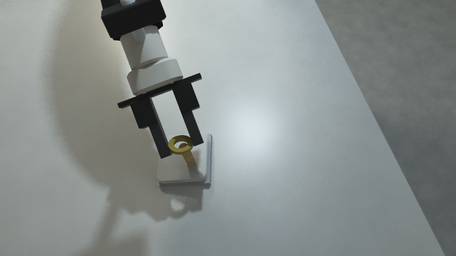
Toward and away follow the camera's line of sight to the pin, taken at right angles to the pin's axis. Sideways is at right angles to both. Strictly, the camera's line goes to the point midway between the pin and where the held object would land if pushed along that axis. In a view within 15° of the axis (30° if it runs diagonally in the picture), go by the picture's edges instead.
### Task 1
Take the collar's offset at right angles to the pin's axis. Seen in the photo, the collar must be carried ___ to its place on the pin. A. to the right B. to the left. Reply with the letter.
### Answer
A
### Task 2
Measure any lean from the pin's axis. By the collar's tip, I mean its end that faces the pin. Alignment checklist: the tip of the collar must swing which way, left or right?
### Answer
right
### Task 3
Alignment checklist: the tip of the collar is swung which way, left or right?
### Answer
left
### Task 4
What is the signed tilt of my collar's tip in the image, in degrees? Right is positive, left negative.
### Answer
-13.5°
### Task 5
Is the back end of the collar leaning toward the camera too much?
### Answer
No
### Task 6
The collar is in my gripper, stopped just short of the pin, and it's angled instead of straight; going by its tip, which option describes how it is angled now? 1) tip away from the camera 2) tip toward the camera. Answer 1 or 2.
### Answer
2
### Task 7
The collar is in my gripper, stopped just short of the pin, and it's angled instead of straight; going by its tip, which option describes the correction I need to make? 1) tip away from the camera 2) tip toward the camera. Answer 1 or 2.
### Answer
1
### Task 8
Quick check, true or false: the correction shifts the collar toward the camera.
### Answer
False
